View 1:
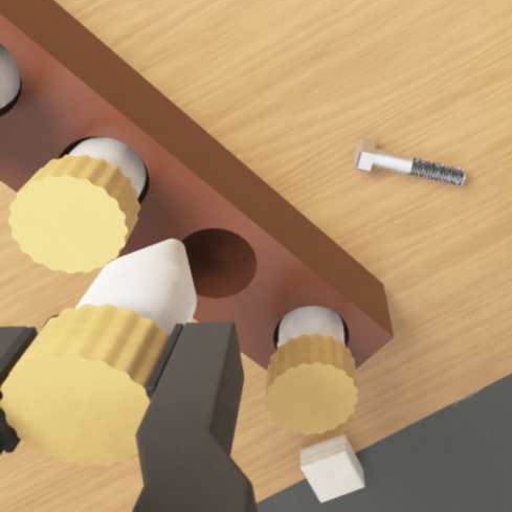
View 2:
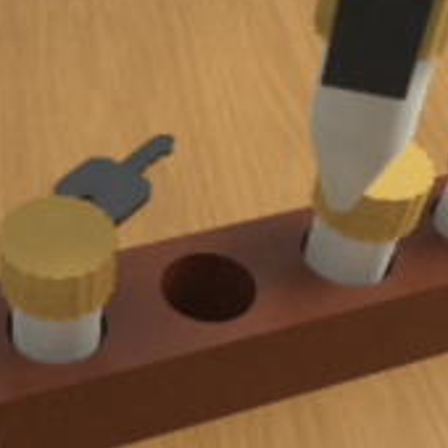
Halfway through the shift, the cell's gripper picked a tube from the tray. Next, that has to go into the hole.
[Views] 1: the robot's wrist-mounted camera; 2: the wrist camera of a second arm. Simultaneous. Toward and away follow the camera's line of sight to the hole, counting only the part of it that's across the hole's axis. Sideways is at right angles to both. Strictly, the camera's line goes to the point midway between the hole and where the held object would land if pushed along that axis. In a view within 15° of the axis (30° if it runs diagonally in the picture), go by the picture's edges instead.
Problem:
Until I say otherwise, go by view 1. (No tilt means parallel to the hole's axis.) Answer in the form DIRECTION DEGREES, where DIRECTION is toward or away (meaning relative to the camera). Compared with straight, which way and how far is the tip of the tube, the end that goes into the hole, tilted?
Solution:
toward 5.9
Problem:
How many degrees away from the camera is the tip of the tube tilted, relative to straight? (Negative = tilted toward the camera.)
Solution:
-5.9°
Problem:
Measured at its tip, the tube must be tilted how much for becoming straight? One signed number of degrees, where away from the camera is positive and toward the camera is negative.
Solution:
+5.9°
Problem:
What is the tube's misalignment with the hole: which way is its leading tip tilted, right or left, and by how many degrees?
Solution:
Right, 5.8 degrees
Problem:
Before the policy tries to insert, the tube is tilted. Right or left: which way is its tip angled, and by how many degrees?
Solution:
Right, 5.8 degrees
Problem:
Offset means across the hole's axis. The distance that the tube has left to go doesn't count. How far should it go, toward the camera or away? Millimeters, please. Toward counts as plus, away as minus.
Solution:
-19.7 mm
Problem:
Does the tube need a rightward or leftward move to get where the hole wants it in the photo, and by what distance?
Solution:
Rightward, 10.4 mm
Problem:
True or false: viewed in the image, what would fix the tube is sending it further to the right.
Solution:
True
